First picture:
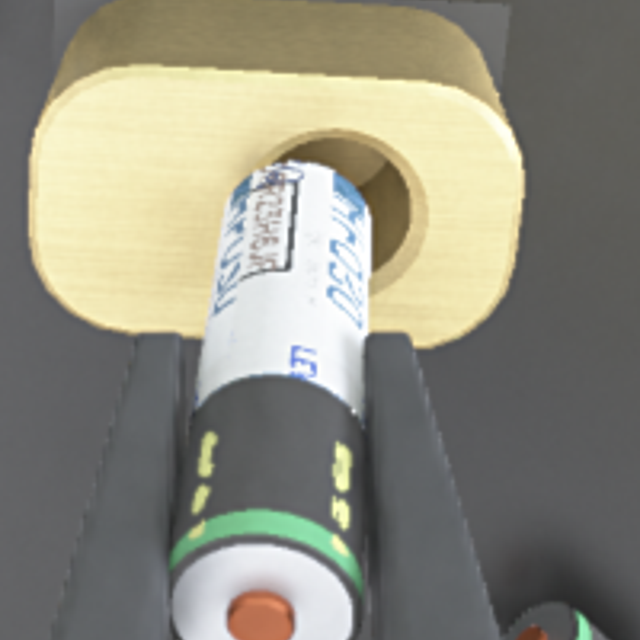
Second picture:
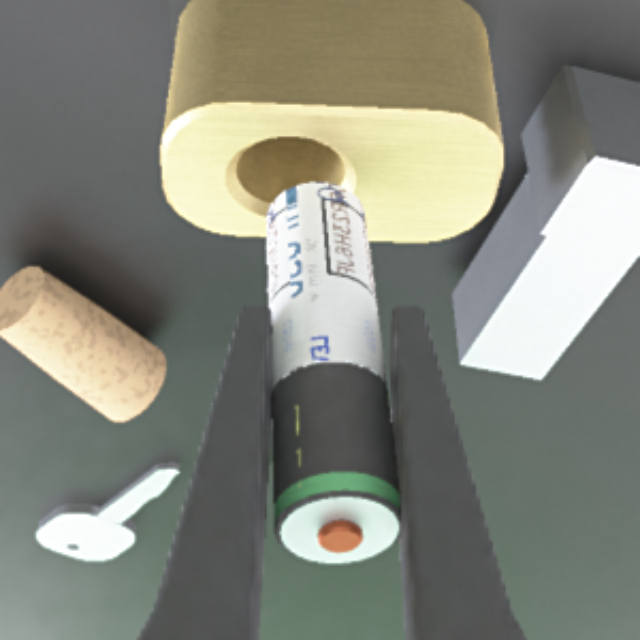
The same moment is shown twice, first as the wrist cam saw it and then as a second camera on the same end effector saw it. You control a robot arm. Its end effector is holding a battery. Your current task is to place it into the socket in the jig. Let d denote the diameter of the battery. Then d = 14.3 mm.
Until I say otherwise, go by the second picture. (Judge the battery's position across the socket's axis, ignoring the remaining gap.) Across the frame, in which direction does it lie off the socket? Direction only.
right

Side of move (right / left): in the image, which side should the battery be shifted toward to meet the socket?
Left

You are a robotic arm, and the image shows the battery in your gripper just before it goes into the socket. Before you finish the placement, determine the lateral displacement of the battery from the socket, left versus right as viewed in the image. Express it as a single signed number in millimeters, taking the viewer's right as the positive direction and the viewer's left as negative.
+3.8 mm

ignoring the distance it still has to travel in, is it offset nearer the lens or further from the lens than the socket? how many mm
further from the lens, 1.8 mm

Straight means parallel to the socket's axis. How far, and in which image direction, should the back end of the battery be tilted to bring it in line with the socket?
3° to the left

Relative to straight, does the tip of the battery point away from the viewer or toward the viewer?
away

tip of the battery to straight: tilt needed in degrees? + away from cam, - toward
-9°
